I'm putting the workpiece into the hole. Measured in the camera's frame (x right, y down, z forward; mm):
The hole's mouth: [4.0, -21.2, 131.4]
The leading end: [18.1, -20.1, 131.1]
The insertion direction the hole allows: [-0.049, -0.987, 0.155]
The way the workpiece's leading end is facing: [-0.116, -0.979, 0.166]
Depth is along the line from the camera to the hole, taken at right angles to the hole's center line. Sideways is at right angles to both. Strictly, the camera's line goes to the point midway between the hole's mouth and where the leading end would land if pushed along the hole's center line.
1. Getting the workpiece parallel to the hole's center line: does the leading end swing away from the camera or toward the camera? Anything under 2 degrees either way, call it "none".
none
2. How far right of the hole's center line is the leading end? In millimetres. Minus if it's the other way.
14.0
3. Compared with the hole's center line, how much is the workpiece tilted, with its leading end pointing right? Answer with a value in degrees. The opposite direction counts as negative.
-4
